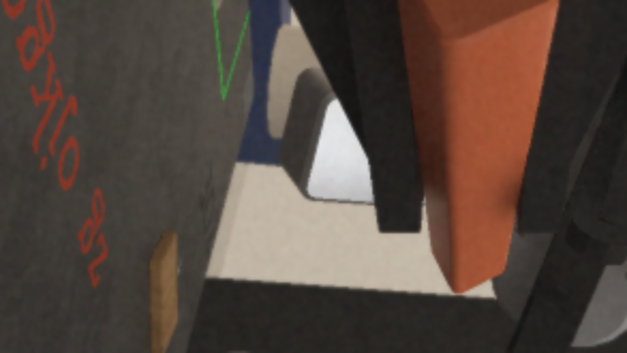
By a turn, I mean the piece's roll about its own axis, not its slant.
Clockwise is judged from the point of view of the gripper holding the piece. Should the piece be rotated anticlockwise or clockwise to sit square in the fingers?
clockwise
